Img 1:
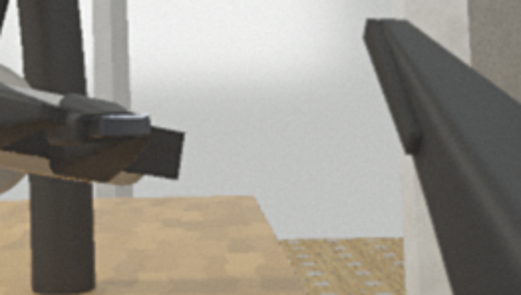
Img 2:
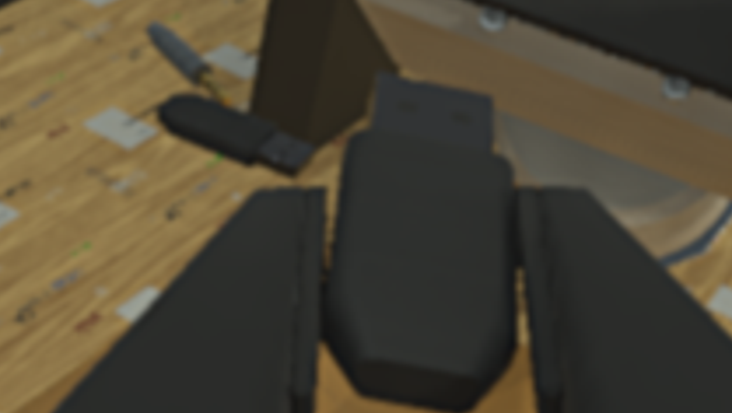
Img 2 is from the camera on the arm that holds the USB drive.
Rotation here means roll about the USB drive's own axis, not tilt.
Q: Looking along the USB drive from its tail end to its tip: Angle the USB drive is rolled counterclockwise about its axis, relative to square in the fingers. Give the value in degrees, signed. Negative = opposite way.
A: -12

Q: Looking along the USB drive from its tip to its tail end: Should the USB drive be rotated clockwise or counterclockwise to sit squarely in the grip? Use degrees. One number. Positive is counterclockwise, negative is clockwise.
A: -12
